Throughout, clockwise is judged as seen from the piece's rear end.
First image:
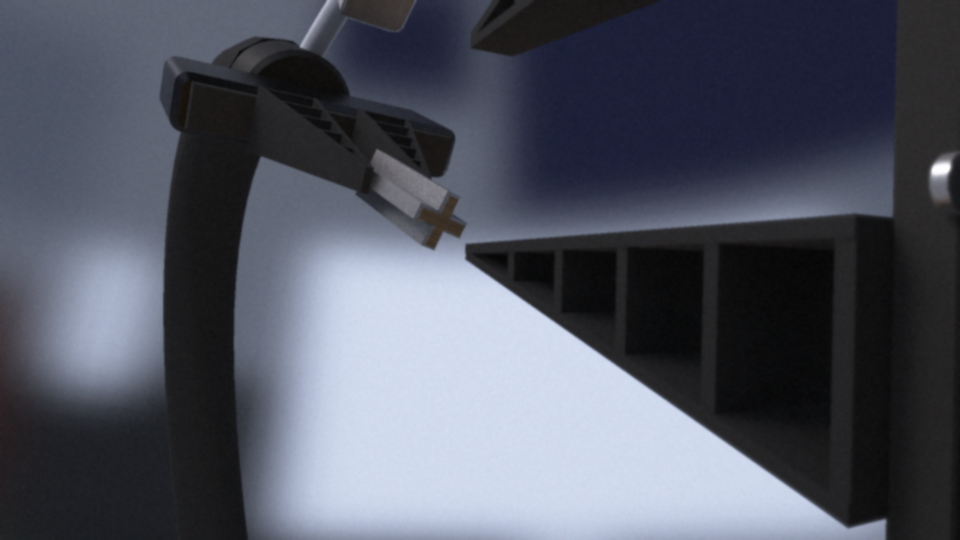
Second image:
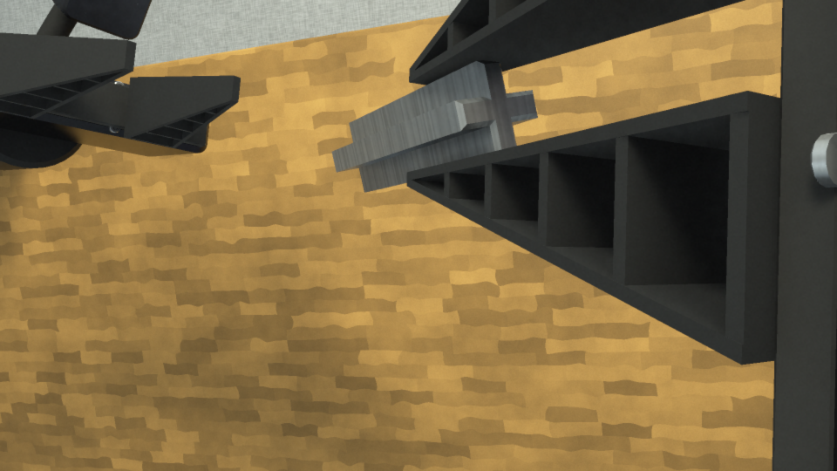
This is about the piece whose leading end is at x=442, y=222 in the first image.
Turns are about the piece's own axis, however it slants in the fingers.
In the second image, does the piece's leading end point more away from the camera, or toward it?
away
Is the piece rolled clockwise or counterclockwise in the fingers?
counterclockwise
